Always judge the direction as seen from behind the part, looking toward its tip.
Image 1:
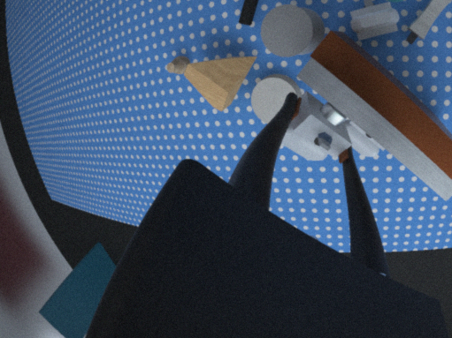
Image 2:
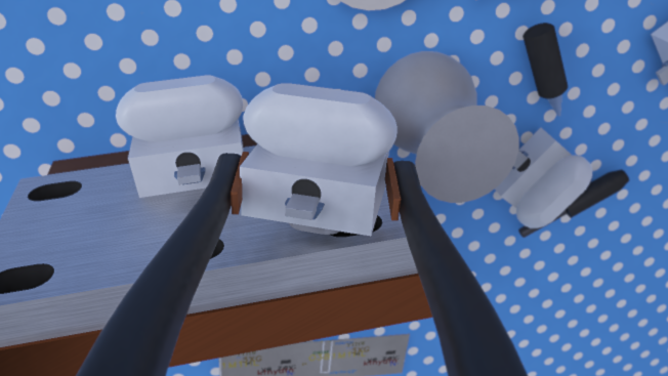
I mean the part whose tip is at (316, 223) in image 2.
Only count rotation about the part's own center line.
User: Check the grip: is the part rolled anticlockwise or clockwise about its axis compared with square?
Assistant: Clockwise

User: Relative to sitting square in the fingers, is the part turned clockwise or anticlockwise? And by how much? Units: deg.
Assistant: 13° clockwise
